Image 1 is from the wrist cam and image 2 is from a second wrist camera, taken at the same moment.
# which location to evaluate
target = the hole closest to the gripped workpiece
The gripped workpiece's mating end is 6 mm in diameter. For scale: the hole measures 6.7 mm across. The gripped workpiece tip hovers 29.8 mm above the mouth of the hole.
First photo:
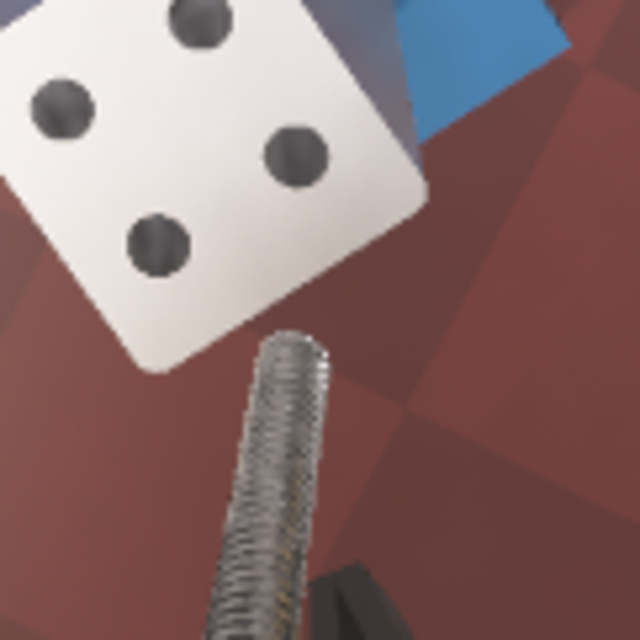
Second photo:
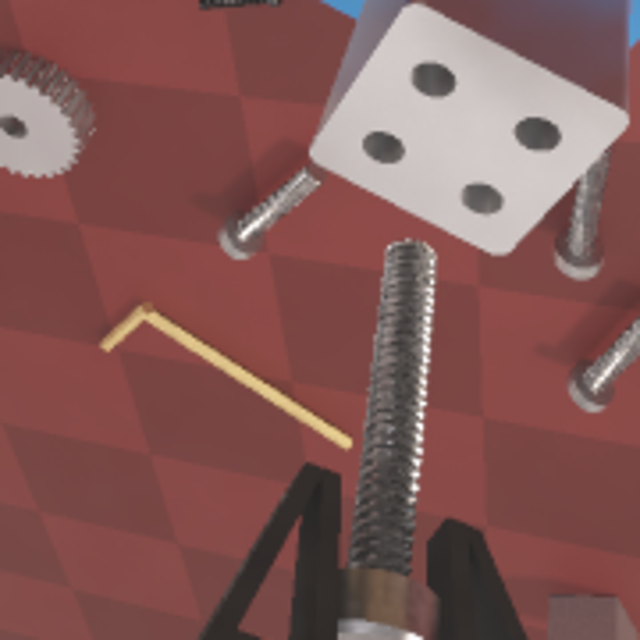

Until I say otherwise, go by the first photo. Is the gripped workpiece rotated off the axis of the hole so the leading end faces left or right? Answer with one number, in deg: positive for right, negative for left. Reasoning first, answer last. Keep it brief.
Leading end at [293, 362]
20 mm back along its center line: [263, 555]
If it were straight, that would be at [292, 540]
The difference has a component of 29.0 px left
At about 14.92 px/mm, that's 29.0 / 14.92 = 1.9 mm
Its tail end leans asin(1.9 / 20) = 5° that way, so its leading end points right
Answer: 5

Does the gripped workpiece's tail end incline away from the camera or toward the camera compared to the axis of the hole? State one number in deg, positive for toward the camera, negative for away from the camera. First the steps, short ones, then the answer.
Leading end at [293, 362]
20 mm back along its center line: [263, 555]
If it were straight, that would be at [292, 540]
The difference has a component of 17.3 px away from the camera
At about 14.09 px/mm, that's 17.3 / 14.09 = 1.2 mm
Its tail end leans asin(1.2 / 20) = 3° that way, so its leading end points toward the camera
Answer: -3

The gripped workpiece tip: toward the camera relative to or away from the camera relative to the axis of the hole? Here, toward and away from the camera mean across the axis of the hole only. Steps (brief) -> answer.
The first photo: leading end at [293, 362], hole at [296, 156]
The second photo: leading end at [411, 253], hole at [433, 79]
Let g be the gap along the axis, d the offset away from the first photo's camera, and s the offset to the right in the first photo
s ≈ -0.1 mm
In the first photo it looks 15.5 mm out along the axis: 0.43 g + 0.9 d = 15.5
In the second photo it looks 19.5 mm out along the axis: 0.7 g - 0.45 d - 0.56 s = 19.5
Solving: g = 29.7 mm, d = 3.0 mm
Answer: away
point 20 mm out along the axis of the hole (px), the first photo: [295, 261]
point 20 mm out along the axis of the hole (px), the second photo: [405, 191]
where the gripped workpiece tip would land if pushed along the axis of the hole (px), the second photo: [452, 75]
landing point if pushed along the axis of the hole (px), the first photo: [295, 186]

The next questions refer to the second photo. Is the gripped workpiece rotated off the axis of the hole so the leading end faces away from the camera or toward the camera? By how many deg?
2 deg toward

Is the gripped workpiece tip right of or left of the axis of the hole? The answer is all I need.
right

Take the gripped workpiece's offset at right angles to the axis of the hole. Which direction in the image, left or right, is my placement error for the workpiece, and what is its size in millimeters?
Right, 2.5 mm
